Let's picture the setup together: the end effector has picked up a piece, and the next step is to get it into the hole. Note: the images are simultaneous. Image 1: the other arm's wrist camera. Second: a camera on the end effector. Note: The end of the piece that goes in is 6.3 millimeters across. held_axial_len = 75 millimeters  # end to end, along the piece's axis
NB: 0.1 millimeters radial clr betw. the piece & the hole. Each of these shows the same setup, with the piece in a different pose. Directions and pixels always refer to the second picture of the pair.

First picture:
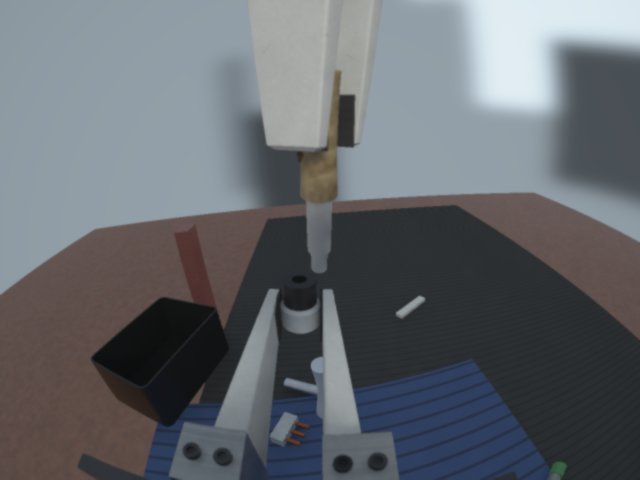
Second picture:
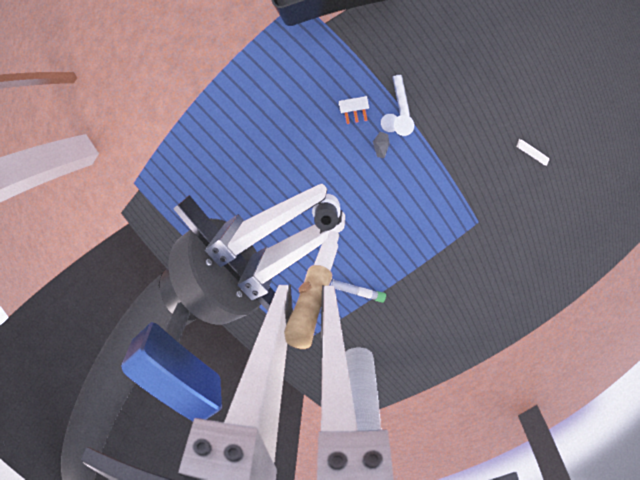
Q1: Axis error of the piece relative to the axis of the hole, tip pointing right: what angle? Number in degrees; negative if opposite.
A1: +13
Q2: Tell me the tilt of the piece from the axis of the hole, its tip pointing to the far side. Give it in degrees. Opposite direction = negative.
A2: -8
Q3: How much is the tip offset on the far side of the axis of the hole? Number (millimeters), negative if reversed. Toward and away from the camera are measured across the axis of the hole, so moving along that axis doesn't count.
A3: +7.2

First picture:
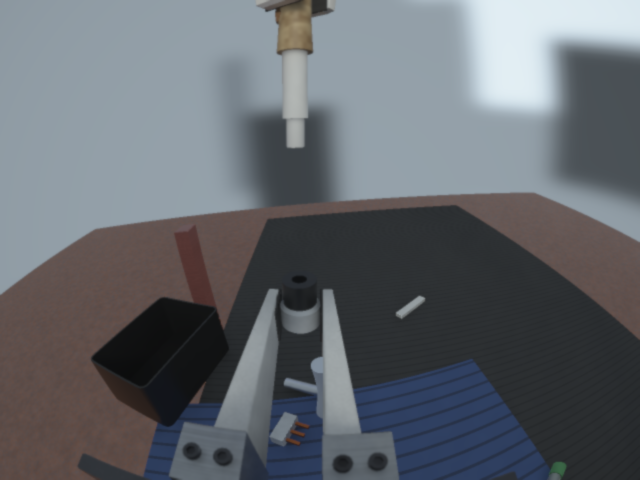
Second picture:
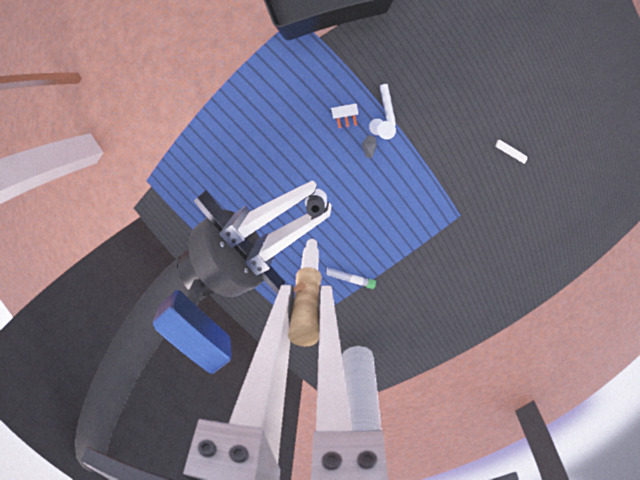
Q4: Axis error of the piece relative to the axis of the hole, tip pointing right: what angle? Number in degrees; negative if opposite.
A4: 0
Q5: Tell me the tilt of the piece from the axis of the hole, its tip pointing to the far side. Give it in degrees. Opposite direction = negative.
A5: 0
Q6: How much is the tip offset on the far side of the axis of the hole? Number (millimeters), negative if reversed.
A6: 0.0

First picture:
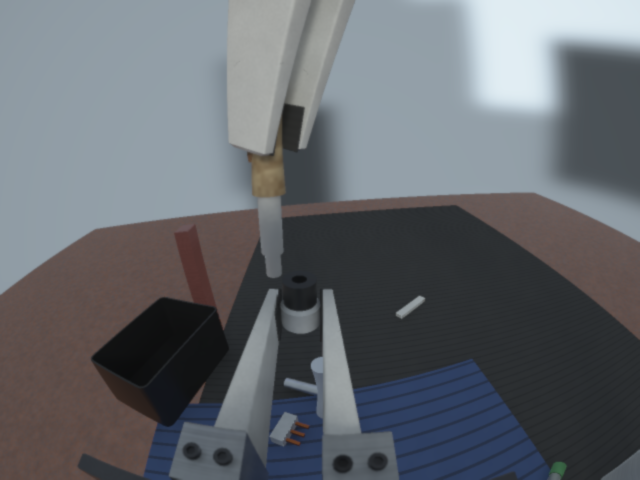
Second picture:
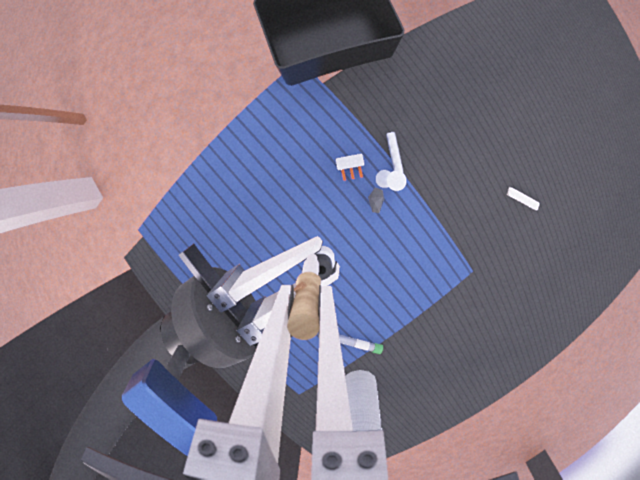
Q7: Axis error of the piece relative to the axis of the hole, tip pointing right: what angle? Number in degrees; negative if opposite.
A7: 0
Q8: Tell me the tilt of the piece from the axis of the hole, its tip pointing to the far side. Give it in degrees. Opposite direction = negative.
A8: 0
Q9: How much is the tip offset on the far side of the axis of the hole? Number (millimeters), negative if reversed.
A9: -8.3

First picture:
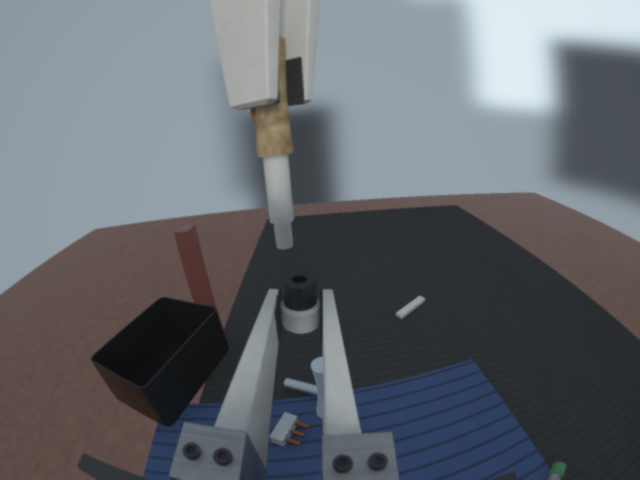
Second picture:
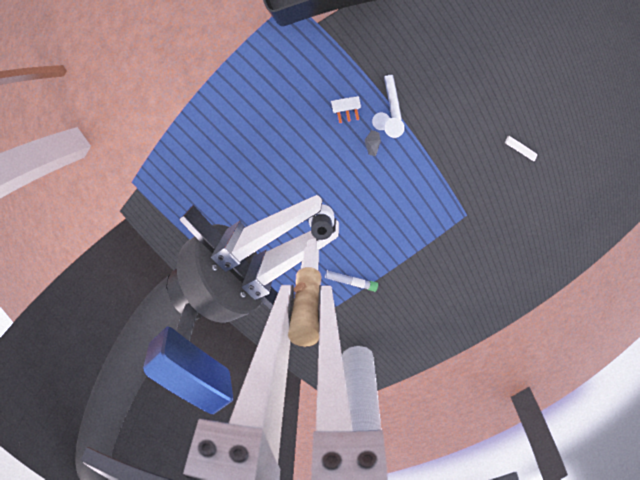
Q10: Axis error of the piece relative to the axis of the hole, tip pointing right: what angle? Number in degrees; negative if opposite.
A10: +2
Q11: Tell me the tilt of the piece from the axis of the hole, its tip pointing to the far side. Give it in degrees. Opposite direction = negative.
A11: +3
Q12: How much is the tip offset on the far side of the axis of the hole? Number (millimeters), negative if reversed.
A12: -1.3

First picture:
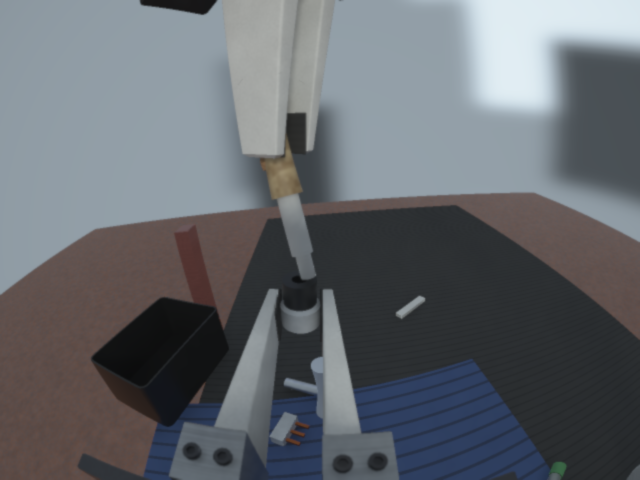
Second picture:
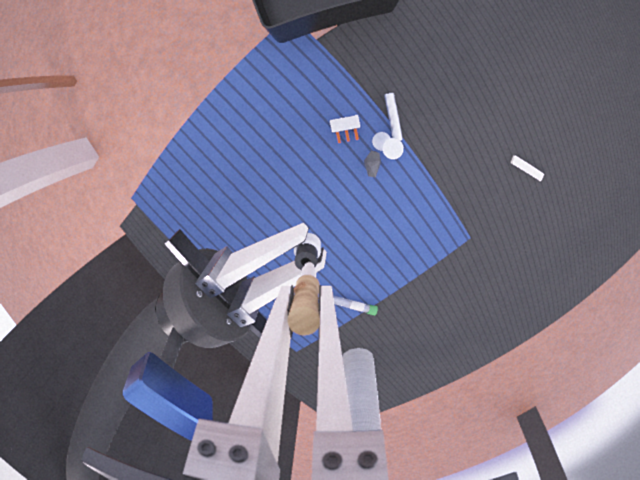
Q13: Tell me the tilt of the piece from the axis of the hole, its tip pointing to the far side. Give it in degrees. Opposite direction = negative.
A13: +18
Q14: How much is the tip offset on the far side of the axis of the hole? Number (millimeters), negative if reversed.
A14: +3.0

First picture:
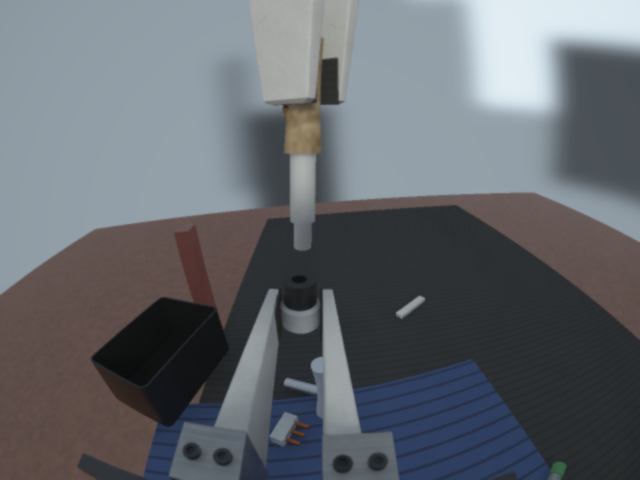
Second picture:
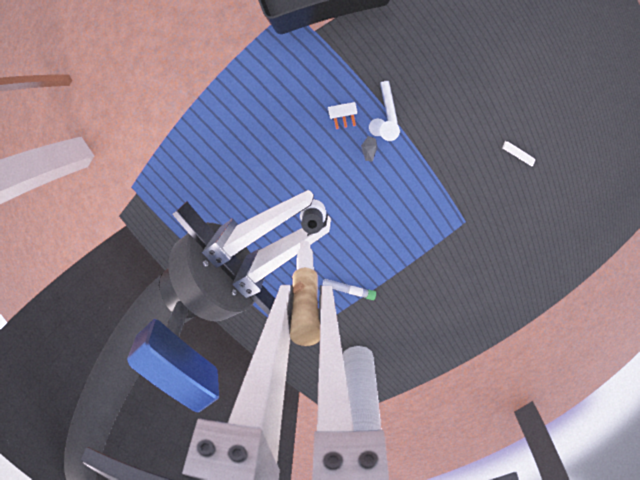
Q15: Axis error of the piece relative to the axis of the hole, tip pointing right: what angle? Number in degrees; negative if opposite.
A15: -3
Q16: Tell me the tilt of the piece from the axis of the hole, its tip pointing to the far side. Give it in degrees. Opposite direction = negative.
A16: +1
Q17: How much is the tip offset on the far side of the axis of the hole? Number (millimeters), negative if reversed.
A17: +5.8
